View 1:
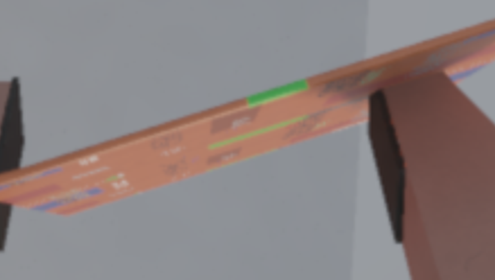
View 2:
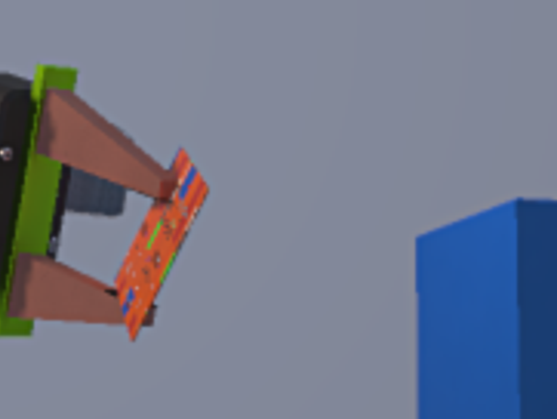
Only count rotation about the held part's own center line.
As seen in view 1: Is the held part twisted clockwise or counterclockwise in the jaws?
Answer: counterclockwise
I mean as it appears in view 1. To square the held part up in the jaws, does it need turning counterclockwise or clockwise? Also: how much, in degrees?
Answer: clockwise, 16 deg
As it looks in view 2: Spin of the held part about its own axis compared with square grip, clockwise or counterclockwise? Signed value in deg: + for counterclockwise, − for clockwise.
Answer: -16
